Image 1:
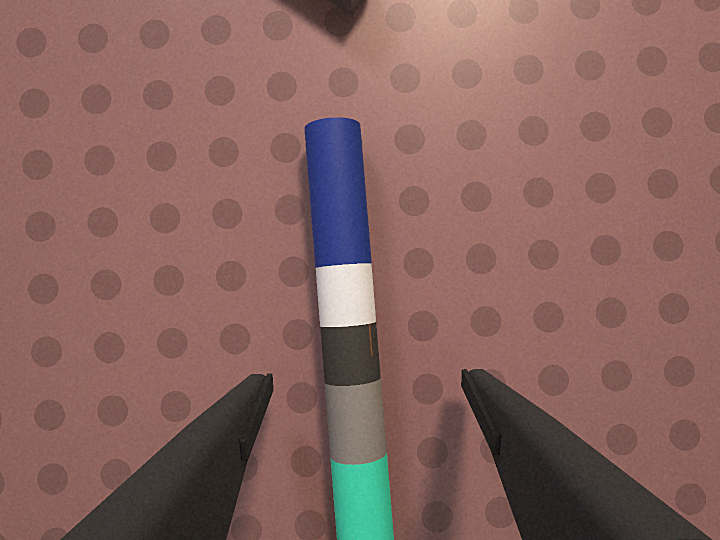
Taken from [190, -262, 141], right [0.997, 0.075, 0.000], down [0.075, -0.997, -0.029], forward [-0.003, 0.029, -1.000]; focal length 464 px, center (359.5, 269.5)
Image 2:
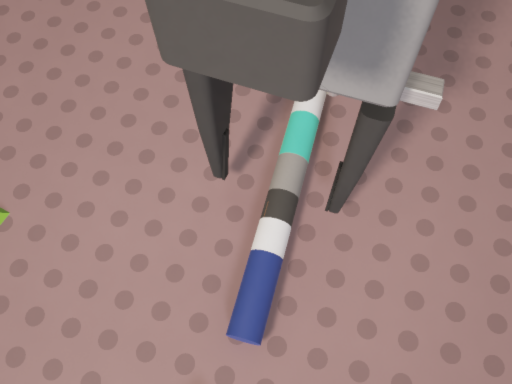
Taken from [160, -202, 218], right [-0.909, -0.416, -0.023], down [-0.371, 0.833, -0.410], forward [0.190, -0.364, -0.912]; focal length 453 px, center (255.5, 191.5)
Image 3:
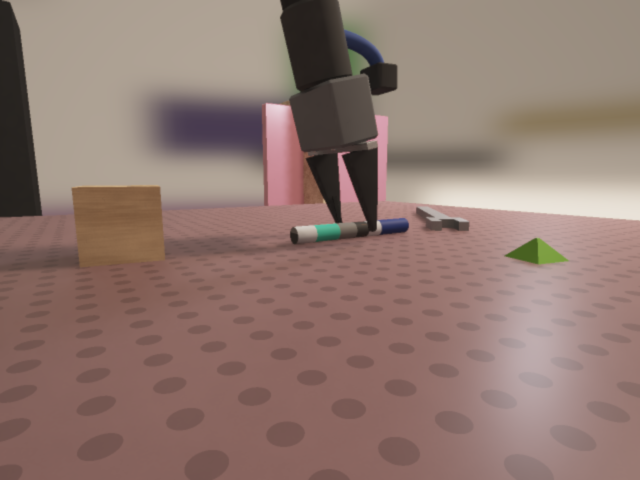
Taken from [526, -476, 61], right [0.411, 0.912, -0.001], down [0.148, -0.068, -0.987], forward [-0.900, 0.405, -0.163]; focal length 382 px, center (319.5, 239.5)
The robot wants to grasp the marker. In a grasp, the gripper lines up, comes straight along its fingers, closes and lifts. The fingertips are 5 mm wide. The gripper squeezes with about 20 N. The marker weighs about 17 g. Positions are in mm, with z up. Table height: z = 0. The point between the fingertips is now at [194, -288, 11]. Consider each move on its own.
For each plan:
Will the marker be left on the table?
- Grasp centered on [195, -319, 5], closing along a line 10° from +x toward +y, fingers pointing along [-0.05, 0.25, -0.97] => No.
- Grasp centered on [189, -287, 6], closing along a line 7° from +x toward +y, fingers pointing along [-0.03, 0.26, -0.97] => No.
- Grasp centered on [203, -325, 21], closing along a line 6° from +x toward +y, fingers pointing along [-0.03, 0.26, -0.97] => Yes.
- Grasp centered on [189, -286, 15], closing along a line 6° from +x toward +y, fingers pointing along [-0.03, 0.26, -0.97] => Yes.
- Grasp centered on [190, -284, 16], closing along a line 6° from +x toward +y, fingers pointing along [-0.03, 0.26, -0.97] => Yes.
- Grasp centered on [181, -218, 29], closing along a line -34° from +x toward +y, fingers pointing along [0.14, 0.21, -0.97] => Yes.
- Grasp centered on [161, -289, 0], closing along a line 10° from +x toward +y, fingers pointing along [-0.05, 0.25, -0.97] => Yes.
